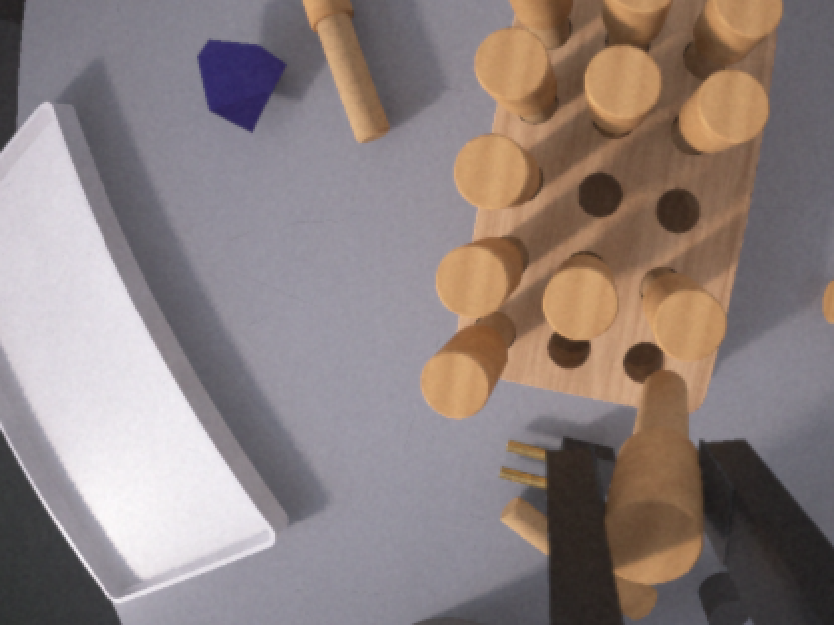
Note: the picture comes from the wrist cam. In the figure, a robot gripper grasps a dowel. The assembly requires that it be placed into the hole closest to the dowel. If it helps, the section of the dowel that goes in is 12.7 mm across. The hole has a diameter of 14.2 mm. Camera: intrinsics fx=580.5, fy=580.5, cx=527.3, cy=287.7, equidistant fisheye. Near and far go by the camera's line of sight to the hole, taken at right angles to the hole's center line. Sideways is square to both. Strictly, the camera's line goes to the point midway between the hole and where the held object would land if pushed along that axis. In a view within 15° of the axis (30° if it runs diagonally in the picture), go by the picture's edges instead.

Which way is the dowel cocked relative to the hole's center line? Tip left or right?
right

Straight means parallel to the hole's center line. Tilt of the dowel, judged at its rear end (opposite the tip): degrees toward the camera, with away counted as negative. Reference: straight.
3°

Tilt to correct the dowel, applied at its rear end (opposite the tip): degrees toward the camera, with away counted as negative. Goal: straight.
-3°

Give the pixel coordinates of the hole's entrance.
(644, 363)

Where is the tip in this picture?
(664, 390)

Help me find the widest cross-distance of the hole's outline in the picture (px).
43 px

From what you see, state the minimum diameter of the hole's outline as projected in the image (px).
41 px

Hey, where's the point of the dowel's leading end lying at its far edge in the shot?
(669, 406)

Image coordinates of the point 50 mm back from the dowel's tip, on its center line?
(658, 468)

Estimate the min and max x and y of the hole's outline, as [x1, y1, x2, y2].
[623, 342, 666, 383]

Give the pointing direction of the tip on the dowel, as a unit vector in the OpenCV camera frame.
[0.25, -0.14, 0.96]

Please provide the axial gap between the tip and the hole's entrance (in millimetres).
28 mm

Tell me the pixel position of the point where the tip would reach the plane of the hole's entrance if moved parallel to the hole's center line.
(654, 362)

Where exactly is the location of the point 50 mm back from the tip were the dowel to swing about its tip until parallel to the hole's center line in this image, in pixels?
(692, 470)
